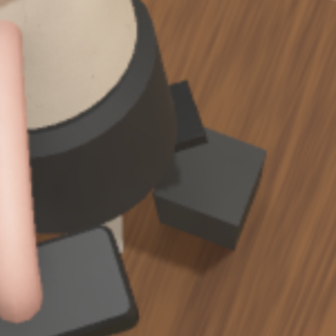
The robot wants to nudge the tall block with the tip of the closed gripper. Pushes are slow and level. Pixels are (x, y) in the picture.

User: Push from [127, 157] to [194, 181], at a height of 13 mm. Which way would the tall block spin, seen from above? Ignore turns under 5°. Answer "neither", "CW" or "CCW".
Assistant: CW

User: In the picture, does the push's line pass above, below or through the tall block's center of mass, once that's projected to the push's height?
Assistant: Above it

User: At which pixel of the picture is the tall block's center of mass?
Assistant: [209, 188]

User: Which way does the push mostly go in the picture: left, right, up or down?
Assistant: right
